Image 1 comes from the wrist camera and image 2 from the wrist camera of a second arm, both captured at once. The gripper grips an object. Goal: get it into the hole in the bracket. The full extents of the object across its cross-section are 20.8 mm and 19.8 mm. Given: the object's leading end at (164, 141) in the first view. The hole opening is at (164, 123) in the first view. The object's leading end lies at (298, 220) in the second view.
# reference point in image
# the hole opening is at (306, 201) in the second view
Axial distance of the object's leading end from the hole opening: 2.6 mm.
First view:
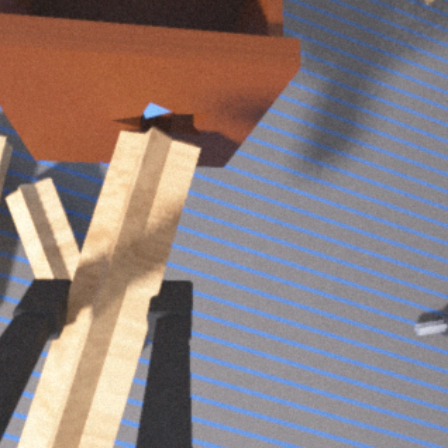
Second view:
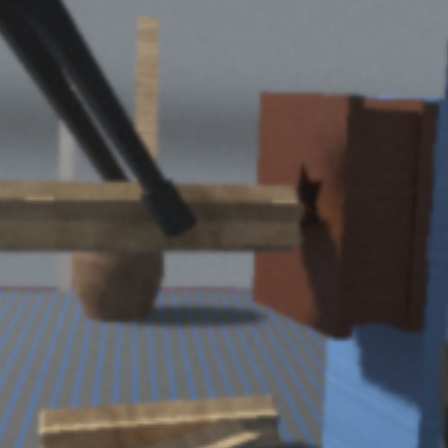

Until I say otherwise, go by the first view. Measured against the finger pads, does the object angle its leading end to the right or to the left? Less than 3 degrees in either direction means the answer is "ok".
right
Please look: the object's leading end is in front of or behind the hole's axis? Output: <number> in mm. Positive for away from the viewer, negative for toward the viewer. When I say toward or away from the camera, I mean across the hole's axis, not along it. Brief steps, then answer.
The first view: leading end at (164, 141), hole at (164, 123)
The second view: leading end at (298, 220), hole at (306, 201)
Let g be the gap along the axis, d the offset away from the first view's camera, and s the offset to the right in the first view
s ≈ 0.0 mm
In the first view it looks 4.4 mm out along the axis: 0.94 g + 0.34 d = 4.4
In the second view it looks 5.7 mm across the axis (down is positive): 1.0 d + 0.04 s = 5.7
Solving: g = 2.6 mm, d = 5.7 mm
Answer: +5.7
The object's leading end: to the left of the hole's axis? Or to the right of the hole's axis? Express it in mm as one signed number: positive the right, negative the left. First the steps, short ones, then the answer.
Leading end at (164, 141), hole at (164, 123)
Gap along the axis ≈ 2.6 mm
Pushed straight in, it lands at (164, 131)
Its miss has a component of 0.1 px to the right
Scale that way ≈ 4.06 px/mm
Offset = 0.1 / 4.06 = 0.0 mm
Answer: 0.0
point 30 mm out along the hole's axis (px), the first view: (163, 247)
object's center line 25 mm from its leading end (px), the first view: (135, 235)
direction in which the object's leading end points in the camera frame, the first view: [0.27, -0.95, 0.17]
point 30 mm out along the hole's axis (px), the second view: (214, 201)
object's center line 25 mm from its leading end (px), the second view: (215, 219)
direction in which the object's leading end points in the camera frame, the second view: [0.96, 0.00, 0.29]
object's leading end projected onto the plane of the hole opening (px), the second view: (306, 220)
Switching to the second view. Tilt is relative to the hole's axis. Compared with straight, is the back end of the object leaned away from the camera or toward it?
Away from the camera
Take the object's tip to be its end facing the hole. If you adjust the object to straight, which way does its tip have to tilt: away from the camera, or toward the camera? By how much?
Away from the camera, 16 degrees
